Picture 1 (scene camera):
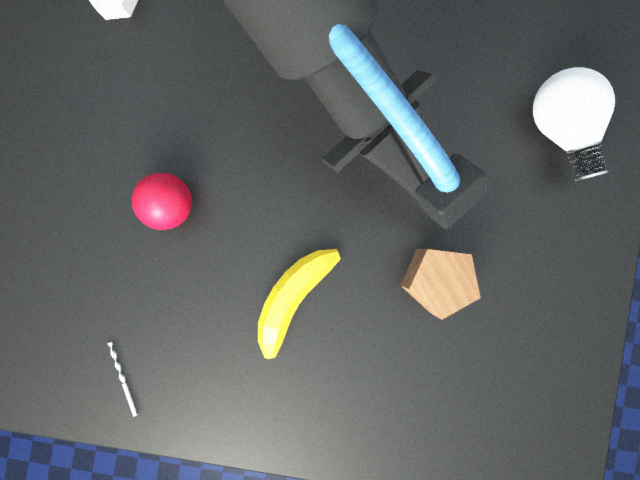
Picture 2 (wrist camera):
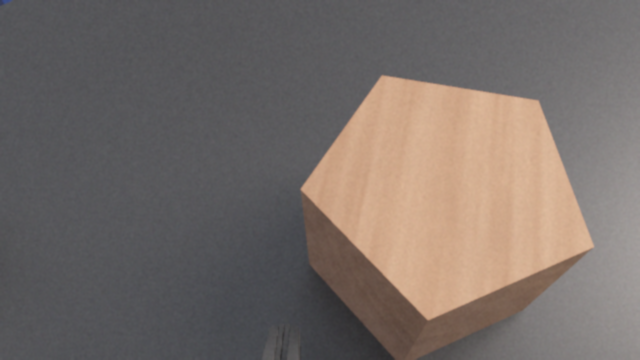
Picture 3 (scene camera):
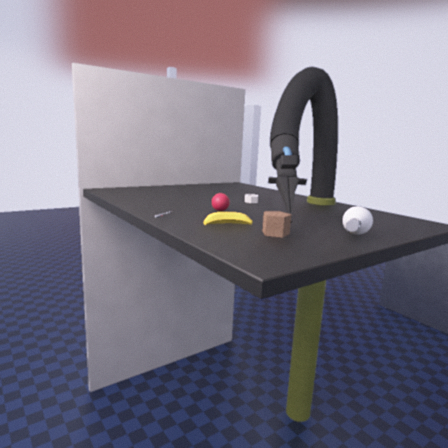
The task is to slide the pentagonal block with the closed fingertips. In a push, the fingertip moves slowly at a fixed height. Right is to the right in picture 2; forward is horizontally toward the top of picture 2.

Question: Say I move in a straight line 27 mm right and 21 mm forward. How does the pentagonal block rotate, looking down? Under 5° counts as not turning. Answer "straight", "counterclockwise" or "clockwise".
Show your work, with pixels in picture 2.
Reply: The push goes from (285, 336) to (401, 242).
In picture 2, it goes mostly right.
The center of mass is at (430, 221).
The push's line passes through the center of mass.
Pushing right, through the center of mass, slides it with almost no turn.
Answer: straight

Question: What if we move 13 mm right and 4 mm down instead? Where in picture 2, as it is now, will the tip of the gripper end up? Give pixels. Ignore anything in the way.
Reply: (347, 339)
